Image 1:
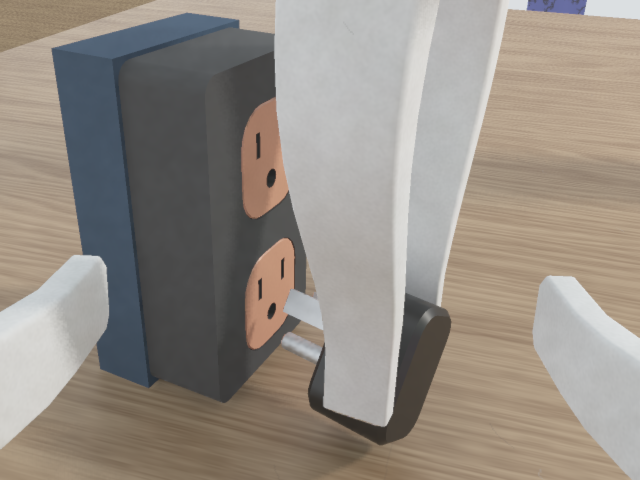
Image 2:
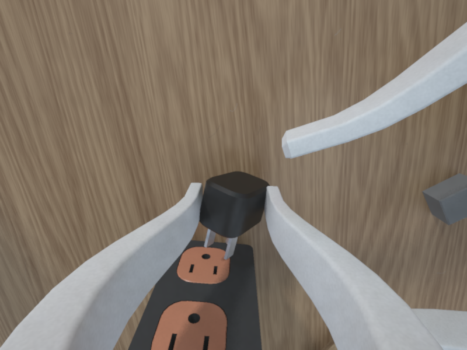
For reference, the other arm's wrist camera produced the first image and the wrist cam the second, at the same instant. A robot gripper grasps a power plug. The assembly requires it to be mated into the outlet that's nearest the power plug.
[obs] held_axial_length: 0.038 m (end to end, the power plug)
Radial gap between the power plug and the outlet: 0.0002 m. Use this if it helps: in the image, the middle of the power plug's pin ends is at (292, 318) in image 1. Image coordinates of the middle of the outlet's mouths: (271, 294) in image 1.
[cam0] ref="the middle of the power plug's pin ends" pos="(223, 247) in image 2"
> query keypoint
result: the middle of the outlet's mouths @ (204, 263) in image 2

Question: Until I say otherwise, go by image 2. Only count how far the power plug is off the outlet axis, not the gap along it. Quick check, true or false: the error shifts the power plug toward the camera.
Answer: True

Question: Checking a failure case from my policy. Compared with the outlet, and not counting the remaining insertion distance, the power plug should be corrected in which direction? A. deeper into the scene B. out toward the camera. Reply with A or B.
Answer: A

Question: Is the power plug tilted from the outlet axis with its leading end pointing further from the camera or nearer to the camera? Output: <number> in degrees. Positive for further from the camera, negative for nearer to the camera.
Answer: -1

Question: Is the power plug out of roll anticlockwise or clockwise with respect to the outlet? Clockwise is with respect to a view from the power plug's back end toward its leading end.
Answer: clockwise

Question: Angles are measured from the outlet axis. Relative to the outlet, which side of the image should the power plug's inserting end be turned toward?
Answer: Right

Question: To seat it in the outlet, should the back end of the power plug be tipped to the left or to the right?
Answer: left

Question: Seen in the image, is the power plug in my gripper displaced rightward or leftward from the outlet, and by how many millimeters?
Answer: Rightward, 9.7 mm
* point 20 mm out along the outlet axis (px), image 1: (334, 313)
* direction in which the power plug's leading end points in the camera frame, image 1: [-0.81, -0.32, 0.49]
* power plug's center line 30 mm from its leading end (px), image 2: (236, 196)
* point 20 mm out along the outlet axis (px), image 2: (206, 231)
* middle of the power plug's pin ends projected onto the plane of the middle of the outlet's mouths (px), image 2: (222, 266)
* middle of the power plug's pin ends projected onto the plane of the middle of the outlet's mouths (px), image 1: (253, 306)
